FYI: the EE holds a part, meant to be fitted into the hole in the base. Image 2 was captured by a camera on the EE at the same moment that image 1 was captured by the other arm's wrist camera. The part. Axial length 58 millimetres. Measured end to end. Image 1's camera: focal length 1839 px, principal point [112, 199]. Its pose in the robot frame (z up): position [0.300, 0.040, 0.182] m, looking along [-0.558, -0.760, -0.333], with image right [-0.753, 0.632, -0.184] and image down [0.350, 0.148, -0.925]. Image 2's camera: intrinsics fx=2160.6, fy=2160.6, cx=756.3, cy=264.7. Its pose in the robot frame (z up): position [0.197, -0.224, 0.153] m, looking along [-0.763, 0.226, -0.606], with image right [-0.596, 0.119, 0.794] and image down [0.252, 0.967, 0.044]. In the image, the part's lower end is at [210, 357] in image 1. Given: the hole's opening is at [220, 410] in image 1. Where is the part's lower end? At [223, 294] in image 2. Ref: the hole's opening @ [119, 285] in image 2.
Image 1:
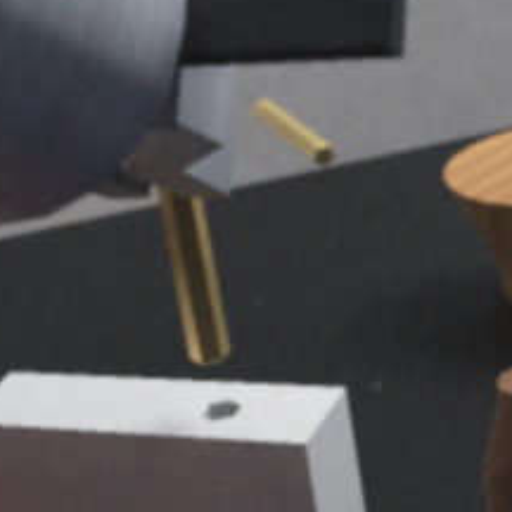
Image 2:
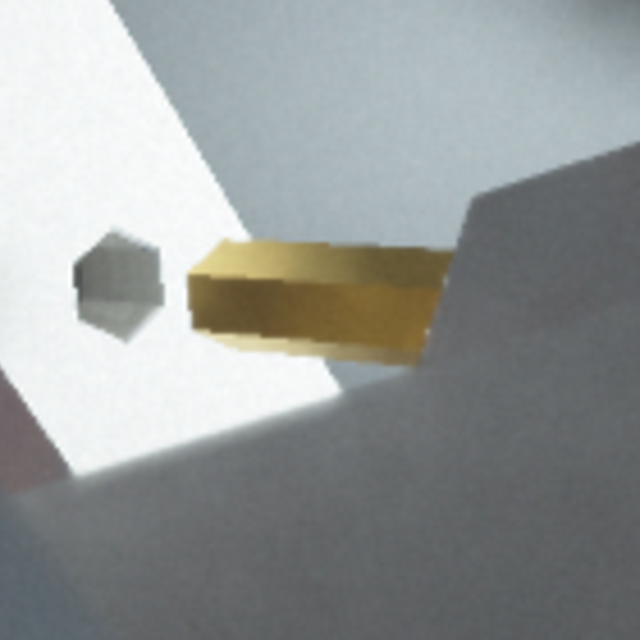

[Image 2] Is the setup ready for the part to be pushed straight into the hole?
Yes. It's lined up and straight, so push it straight in.
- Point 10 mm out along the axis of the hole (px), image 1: [211, 360]
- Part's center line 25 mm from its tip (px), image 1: [186, 228]
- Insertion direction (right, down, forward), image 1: [0.18, 0.92, 0.33]
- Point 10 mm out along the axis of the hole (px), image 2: [215, 293]
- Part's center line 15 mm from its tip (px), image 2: [385, 305]
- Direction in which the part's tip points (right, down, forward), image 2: [-0.79, -0.04, 0.61]
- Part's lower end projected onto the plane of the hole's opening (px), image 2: [119, 285]
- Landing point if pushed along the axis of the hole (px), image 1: [220, 410]
